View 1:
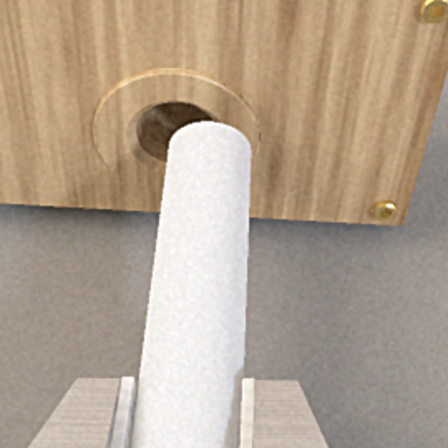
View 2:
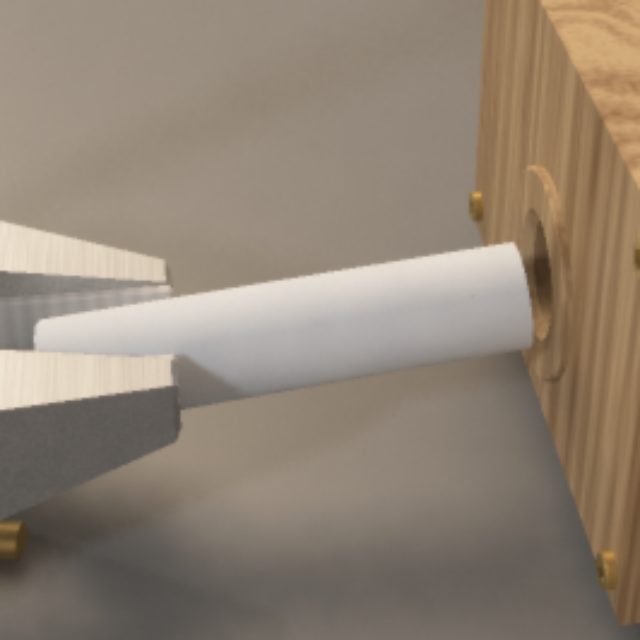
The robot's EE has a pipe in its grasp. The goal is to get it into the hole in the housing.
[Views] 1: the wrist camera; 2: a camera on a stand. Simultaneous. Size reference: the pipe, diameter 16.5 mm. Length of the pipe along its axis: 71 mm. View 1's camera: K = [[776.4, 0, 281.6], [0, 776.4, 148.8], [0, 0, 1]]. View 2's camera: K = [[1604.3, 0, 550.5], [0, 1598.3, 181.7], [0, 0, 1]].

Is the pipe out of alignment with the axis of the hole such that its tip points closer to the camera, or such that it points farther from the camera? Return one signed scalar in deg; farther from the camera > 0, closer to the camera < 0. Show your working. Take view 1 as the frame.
Tip at (210, 150)
50 mm back along its center line: (191, 383)
If it were straight, that would be at (189, 366)
The difference has a component of 17.7 px farther from the camera
At about 3.5 px/mm, that's 17.7 / 3.5 = 5.1 mm
Its tail end leans asin(5.1 / 50) = 6° that way, so its tip points closer to the camera
Answer: -6
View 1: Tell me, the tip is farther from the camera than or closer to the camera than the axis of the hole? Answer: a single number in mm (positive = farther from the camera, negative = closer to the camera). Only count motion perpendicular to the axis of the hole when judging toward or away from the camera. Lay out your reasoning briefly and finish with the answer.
View 1: tip at (210, 150), hole at (176, 139)
View 2: tip at (520, 295), hole at (535, 274)
Let g be the gap along the axis, d the offset away from view 1's camera, and s the offset to the right in view 1
s ≈ 7.0 mm
In view 1 it looks 1.1 mm out along the axis: 0.67 g + 0.75 d - 0.02 s = 1.1
In view 2 it looks 2.6 mm out along the axis: 0.98 g + 0.14 d - 0.17 s = 2.6
Solving: g = 4.2 mm, d = -2.1 mm
Answer: -2.1
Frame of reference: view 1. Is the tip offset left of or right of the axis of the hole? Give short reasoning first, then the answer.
Tip at (210, 150), hole at (176, 139)
Gap along the axis ≈ 4.1 mm
Pushed straight in, it lands at (211, 137)
Its miss has a component of 34.1 px right
Scale that way ≈ 4.87 px/mm
Offset = 34.1 / 4.87 = 7.0 mm
Answer: right
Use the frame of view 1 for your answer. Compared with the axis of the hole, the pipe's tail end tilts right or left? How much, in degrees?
1 degree right
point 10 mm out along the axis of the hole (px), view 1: (171, 173)
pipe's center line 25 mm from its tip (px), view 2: (359, 322)
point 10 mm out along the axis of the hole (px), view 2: (473, 279)
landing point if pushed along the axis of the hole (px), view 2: (546, 293)
